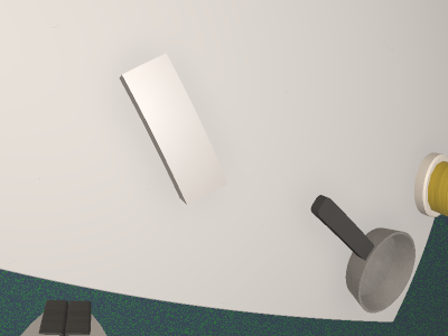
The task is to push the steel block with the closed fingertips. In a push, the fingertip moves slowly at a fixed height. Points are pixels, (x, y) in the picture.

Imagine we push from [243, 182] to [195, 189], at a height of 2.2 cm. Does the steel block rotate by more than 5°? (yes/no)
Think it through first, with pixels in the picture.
In the picture, it goes mostly left.
The center of mass is at [174, 129].
The push's line passes below the center of mass.
Pushing left, below the center of mass, turns it clockwise.
Answer: yes
